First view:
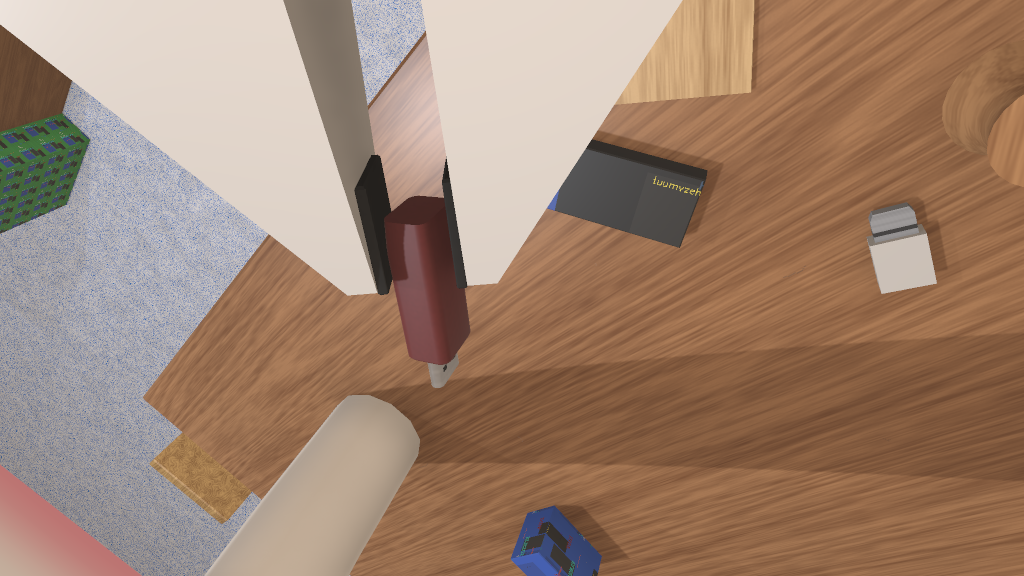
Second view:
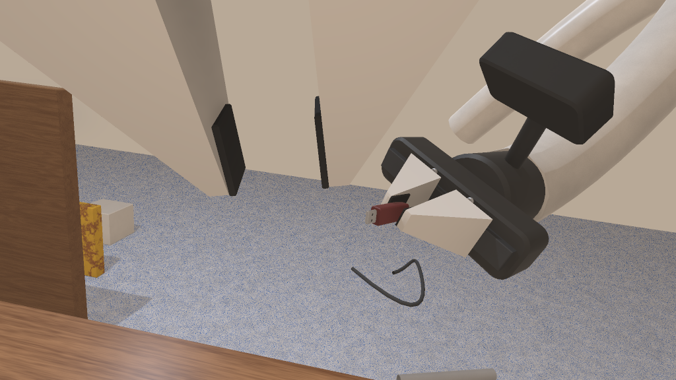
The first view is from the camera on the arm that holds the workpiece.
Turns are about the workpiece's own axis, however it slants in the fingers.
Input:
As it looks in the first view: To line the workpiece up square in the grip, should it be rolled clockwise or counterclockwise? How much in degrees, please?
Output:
Counterclockwise, 23°
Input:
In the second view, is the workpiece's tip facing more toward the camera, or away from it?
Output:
Toward
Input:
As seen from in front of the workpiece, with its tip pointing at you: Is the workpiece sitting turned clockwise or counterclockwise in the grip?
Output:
Counterclockwise
